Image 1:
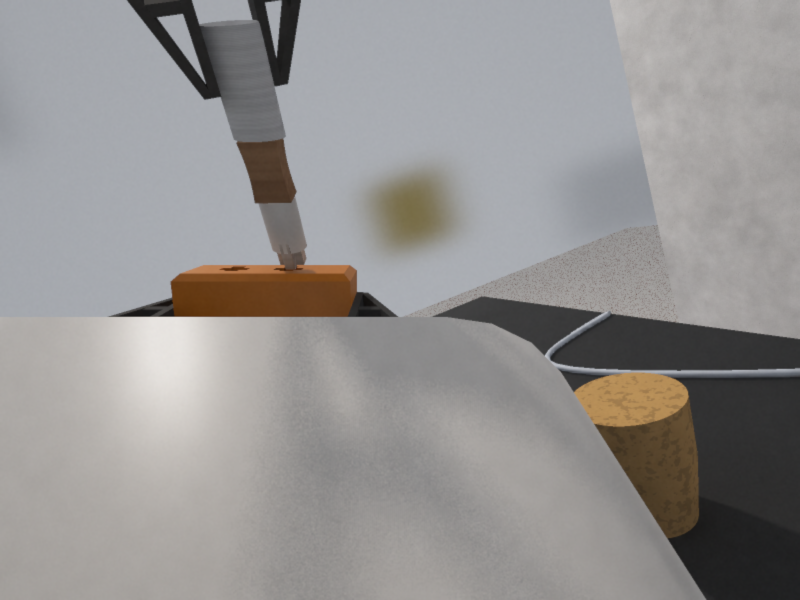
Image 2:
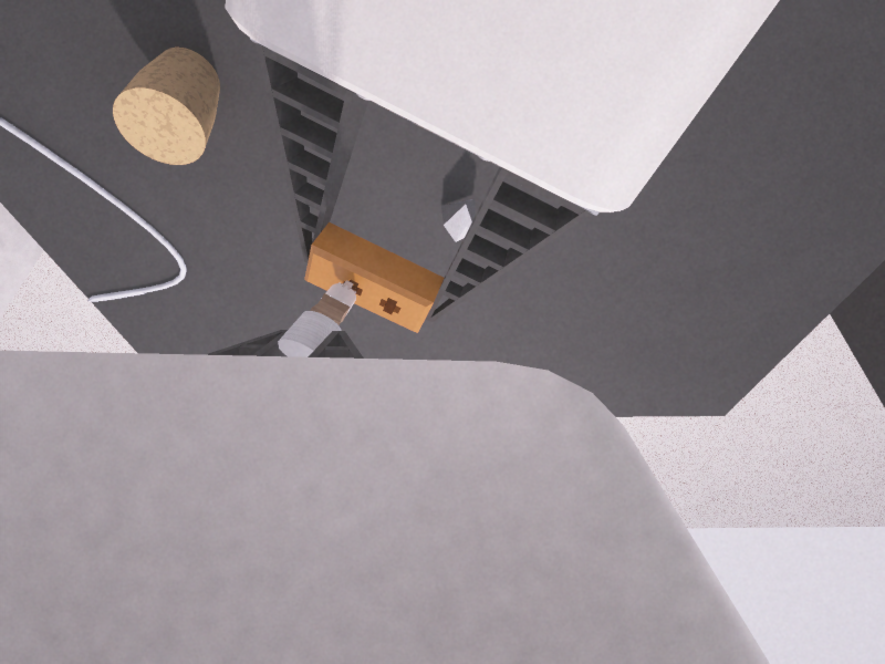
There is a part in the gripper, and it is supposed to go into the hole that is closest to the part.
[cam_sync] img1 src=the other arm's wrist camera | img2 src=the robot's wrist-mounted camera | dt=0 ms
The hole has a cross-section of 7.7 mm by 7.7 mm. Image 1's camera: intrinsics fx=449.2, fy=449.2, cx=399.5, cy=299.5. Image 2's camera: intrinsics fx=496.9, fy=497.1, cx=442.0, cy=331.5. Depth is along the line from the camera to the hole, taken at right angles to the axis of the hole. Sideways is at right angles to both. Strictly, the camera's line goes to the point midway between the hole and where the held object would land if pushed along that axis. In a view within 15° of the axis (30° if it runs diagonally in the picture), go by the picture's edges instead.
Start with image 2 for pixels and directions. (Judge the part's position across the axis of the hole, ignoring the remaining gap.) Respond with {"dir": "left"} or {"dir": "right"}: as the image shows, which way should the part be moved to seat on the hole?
{"dir": "right"}
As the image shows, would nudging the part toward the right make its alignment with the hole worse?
No
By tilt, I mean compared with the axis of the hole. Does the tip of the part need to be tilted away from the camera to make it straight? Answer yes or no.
no
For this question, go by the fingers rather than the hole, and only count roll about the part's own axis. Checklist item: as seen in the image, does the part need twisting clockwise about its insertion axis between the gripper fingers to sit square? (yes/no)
No
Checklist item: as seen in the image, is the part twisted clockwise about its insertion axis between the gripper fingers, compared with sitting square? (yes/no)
Yes
